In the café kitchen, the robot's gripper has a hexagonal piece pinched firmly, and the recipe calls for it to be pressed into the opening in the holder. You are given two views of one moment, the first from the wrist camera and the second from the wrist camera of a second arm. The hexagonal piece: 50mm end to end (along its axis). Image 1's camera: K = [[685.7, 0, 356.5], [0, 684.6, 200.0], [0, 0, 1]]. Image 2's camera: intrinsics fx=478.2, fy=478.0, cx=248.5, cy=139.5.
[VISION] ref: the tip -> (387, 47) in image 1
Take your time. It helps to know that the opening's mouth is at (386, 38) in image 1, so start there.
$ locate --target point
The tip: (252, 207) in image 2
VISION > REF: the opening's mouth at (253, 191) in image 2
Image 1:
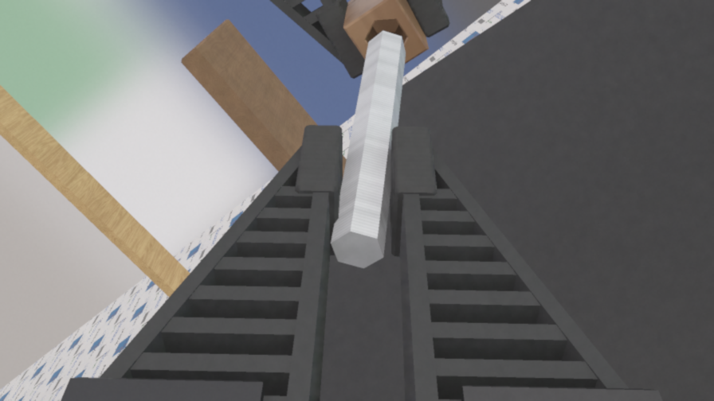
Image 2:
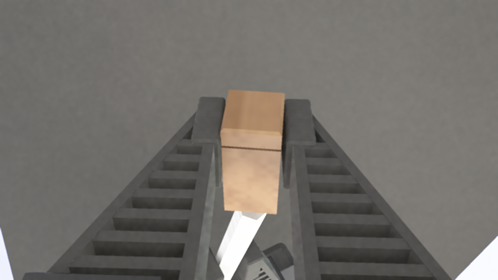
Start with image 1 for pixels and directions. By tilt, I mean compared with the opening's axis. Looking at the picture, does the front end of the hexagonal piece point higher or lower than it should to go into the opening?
higher
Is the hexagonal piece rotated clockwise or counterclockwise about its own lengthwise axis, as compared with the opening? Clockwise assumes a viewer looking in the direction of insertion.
Clockwise
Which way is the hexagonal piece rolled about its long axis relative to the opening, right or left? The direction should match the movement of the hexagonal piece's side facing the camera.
Right
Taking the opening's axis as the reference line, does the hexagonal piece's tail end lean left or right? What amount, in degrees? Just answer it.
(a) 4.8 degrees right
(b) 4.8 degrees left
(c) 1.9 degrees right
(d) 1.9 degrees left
b
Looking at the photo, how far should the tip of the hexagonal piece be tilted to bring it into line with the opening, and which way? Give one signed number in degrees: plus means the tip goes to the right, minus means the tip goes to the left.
-4.8°
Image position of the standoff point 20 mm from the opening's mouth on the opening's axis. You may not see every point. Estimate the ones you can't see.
(387, 70)
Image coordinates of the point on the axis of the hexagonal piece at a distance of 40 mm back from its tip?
(364, 199)
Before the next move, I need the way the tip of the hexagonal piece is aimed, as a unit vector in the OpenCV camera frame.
[0.11, -0.68, 0.72]
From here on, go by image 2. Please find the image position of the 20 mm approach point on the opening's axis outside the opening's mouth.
(252, 241)
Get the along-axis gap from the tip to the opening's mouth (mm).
5.9 mm
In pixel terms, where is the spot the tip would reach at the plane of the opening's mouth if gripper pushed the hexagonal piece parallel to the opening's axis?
(253, 190)
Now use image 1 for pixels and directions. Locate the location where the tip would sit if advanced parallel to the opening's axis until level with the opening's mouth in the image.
(386, 39)
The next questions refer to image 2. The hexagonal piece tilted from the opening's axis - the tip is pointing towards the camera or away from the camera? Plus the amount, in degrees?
Towards, 11.3 degrees
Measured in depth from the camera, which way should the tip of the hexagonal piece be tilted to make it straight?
Away from the camera
